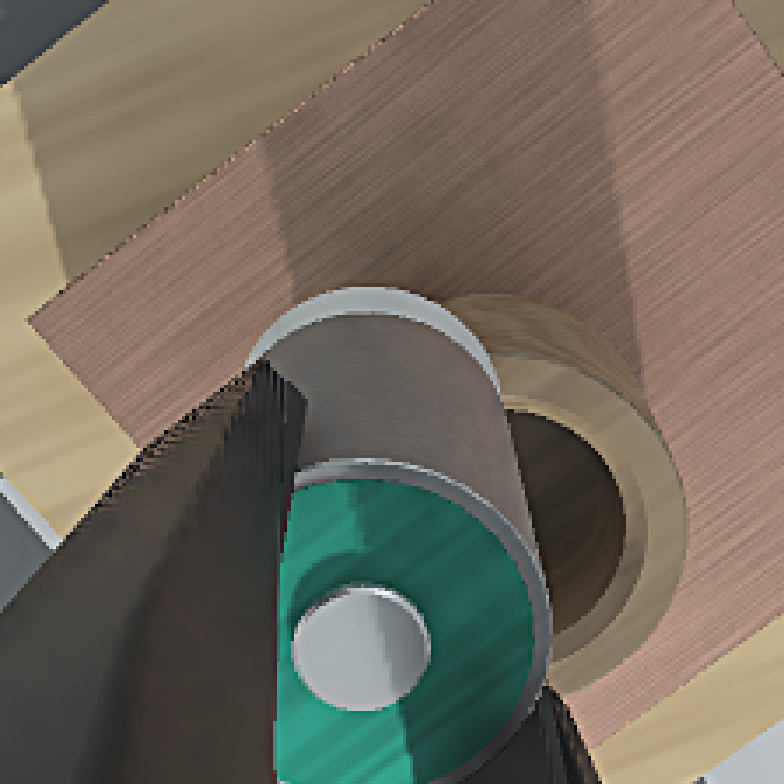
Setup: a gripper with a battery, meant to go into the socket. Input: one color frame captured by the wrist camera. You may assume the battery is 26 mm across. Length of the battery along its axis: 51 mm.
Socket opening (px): (501, 538)
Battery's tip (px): (369, 415)
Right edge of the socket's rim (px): (628, 538)
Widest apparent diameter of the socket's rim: 256 px
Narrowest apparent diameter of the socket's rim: 239 px
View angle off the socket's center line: 20 deg
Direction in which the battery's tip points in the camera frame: [-0.11, -0.30, 0.95]
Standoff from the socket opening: 6.6 mm
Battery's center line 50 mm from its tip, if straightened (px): (336, 617)
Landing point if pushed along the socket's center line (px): (372, 398)

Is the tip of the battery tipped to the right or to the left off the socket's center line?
Left

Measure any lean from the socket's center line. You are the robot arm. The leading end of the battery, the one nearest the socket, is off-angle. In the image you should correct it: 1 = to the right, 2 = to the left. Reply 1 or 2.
1

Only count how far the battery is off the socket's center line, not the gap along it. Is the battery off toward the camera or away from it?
toward

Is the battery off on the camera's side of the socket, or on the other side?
the camera's side

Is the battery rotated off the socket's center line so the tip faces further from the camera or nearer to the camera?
Nearer

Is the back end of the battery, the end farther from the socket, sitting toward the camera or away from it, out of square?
Away from it
